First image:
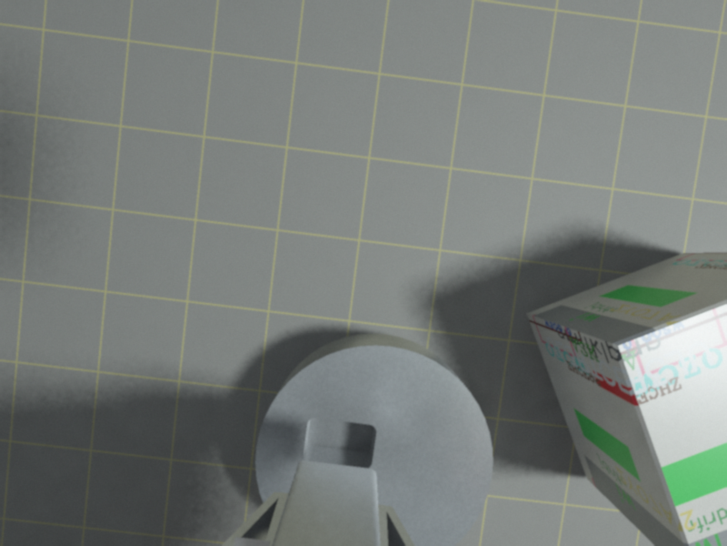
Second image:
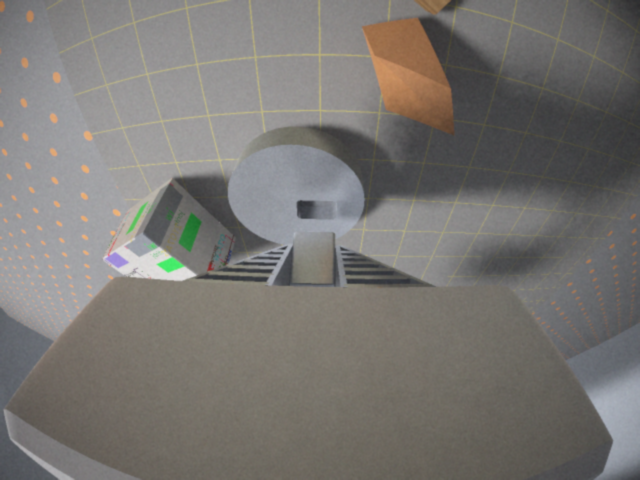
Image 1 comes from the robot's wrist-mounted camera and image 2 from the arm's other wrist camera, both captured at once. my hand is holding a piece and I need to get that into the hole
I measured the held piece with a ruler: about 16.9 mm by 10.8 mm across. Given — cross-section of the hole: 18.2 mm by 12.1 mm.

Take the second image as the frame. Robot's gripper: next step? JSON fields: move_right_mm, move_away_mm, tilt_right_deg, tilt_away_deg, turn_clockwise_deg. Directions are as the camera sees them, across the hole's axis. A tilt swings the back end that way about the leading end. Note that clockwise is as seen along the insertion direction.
{"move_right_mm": -0.1, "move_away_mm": 0.5, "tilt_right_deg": -1, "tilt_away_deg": 0, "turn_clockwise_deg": 1}
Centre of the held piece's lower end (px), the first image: [334, 488]
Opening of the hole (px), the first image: [339, 443]
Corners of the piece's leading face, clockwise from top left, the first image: [298, 458], [377, 468], [370, 517], [292, 507]
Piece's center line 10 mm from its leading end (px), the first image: [330, 521]
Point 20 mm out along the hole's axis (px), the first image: [334, 491]
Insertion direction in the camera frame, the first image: [-0.01, -0.05, 1.00]
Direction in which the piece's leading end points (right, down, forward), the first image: [0.00, -0.05, 1.00]
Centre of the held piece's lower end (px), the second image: [314, 239]
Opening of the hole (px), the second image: [316, 210]
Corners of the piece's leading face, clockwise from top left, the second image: [293, 230], [335, 231], [334, 247], [295, 247]
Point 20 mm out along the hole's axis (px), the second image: [314, 244]
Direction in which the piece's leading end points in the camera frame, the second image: [0.03, -0.77, 0.64]
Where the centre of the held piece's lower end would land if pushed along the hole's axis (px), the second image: [316, 209]
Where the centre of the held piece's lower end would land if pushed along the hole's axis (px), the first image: [339, 445]
